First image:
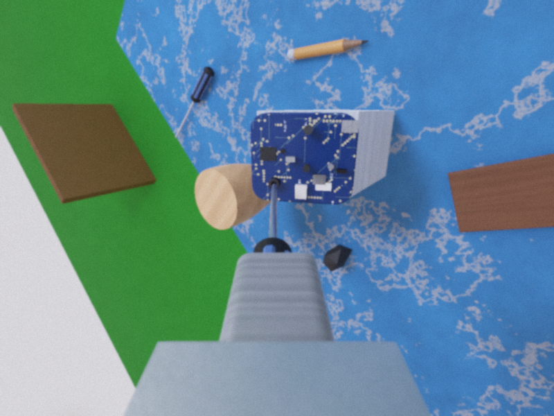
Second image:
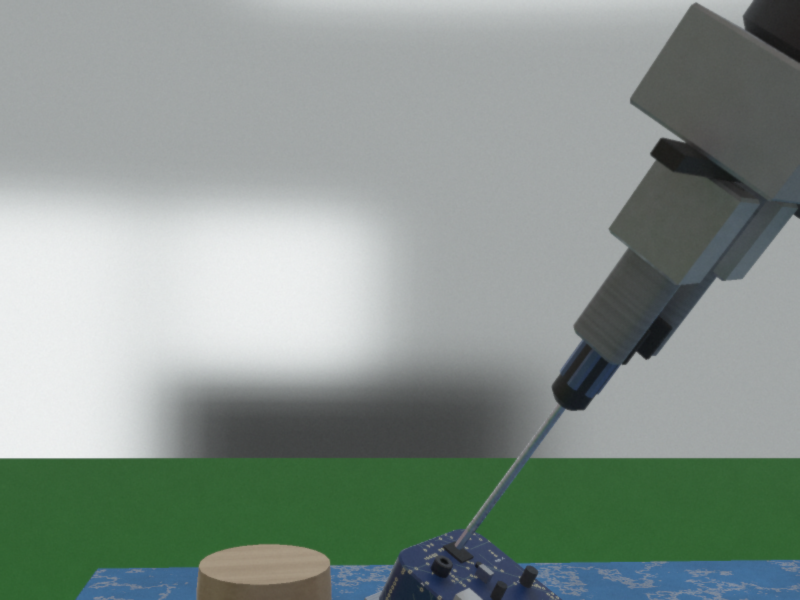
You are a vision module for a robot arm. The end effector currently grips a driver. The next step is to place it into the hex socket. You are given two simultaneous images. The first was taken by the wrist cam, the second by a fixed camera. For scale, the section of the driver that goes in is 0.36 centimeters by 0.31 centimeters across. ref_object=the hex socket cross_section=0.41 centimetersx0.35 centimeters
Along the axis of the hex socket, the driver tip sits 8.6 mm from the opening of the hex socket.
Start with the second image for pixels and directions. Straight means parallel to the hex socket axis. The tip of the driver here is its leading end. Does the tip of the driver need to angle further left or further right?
Further right

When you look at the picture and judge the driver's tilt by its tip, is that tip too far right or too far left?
The tip is too far left.

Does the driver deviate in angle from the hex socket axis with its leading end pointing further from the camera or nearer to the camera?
Further

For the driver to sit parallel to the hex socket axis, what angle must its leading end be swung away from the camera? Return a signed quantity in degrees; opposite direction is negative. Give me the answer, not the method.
-6.8

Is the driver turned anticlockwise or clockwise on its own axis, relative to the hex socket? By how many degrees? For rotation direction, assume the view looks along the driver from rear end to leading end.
Hard to tell from this view: somewhere between 19.0° clockwise and 27.0° anticlockwise. I'd look again from closer, or from another side.
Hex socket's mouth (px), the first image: (273, 184)
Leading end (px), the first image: (274, 186)
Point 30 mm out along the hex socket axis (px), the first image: (264, 197)
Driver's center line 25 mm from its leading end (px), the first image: (274, 199)
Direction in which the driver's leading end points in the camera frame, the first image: [0.00, -0.39, 0.92]
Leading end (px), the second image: (458, 546)
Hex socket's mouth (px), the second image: (444, 561)
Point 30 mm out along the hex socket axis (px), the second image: (473, 501)
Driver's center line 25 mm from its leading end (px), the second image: (489, 504)
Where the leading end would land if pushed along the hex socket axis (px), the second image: (449, 563)
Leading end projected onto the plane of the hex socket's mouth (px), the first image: (276, 182)
